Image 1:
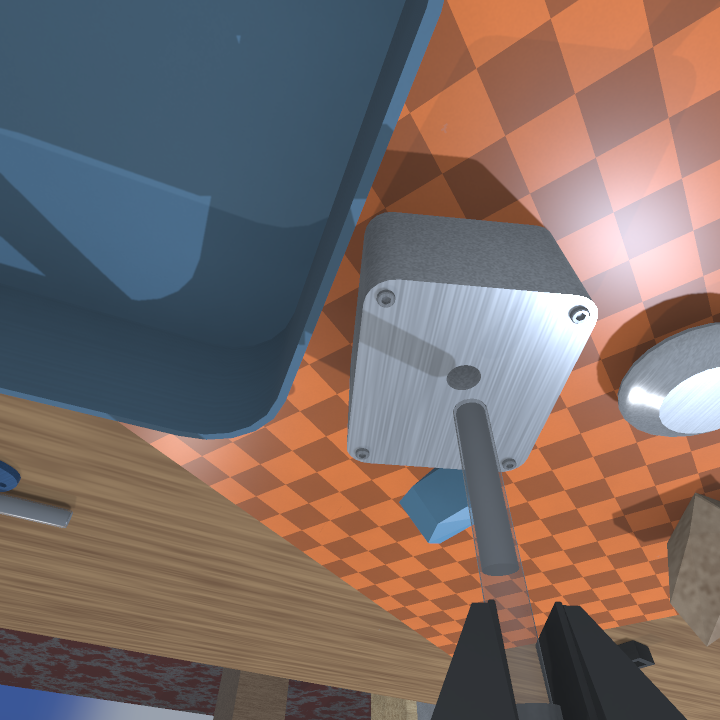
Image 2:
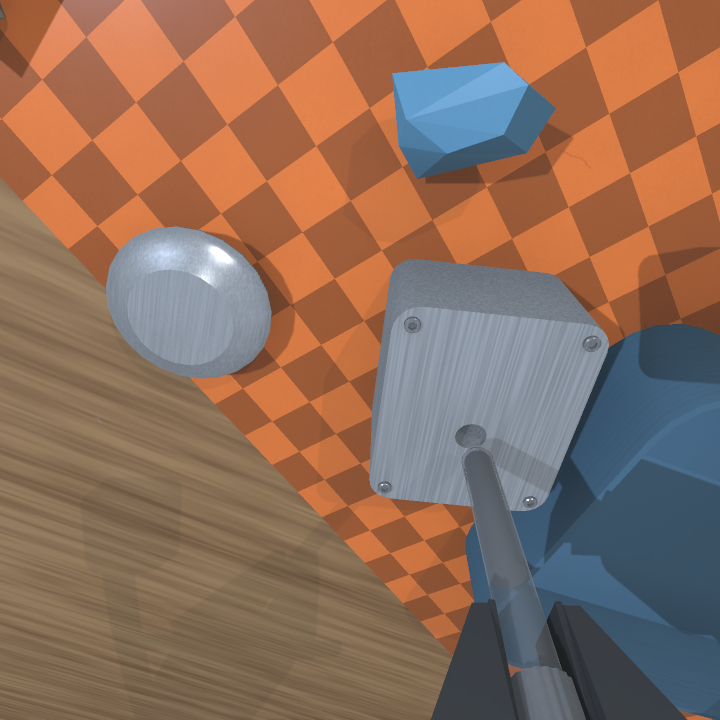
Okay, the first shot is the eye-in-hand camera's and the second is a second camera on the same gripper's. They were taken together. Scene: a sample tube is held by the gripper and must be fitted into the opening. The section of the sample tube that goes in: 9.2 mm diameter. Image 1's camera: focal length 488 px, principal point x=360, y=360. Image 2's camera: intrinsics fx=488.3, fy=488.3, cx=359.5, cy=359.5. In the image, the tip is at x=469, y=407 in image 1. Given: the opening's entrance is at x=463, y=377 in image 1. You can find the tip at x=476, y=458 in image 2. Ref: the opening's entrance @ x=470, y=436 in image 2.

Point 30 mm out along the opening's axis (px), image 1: x=481, y=462
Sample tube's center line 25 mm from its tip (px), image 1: x=485, y=492
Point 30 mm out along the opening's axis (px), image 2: x=488, y=509
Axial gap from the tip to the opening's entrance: 11.2 mm
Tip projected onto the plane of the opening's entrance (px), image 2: x=470, y=434
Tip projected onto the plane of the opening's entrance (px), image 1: x=463, y=379
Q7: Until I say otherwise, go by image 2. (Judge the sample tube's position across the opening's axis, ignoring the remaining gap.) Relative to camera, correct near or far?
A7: Far
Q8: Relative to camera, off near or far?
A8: Near
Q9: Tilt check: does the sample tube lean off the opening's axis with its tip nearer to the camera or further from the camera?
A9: Further
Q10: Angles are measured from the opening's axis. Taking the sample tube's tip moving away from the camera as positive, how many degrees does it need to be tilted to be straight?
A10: -7°
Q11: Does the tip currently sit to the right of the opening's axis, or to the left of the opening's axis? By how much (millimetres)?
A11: 0.2 mm right
